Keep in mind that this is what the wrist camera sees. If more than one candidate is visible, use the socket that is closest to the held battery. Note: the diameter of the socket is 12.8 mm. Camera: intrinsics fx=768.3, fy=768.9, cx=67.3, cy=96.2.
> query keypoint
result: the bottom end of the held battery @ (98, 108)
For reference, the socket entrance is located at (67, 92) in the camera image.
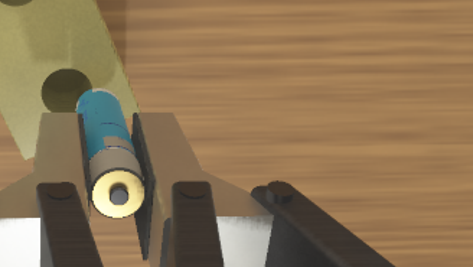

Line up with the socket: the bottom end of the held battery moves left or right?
left
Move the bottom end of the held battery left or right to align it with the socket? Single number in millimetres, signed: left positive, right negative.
6.7
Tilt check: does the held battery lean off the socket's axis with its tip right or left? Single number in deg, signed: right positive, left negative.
0.0
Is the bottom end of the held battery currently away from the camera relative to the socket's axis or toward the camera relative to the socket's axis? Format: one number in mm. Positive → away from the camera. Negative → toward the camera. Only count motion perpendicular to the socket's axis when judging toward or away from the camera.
1.7
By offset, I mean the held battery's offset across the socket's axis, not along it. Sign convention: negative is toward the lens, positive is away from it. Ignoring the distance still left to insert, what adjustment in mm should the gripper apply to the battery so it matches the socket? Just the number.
-1.7
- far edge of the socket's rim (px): (71, 116)
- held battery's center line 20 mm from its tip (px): (106, 141)
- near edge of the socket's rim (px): (62, 68)
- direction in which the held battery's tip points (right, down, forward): [-0.05, -0.34, 0.94]
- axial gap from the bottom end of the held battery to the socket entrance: 9.7 mm
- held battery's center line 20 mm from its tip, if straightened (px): (106, 141)
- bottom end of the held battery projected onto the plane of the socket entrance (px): (94, 94)
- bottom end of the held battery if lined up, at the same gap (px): (68, 106)
